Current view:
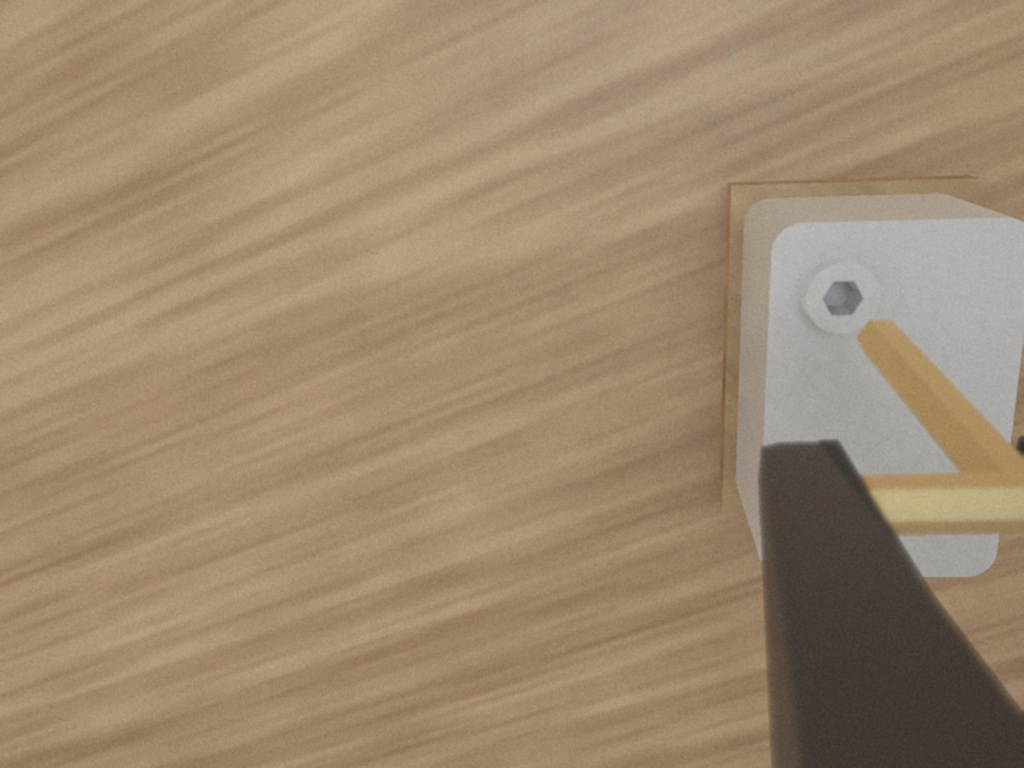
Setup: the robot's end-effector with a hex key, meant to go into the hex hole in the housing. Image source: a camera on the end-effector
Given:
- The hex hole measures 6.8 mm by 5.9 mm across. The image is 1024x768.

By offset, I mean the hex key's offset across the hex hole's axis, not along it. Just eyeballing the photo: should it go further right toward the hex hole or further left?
It should go further right.

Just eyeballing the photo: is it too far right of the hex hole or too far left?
It's too far left.

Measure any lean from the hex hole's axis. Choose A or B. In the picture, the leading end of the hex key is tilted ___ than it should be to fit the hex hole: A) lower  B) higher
B

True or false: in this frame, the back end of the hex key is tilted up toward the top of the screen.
False

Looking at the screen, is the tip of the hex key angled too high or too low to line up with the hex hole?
Too high

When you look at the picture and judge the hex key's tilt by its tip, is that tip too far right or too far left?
The tip is too far left.

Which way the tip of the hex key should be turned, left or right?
It should be turned to the right.

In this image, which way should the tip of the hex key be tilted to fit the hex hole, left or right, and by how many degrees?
Right, 4 degrees
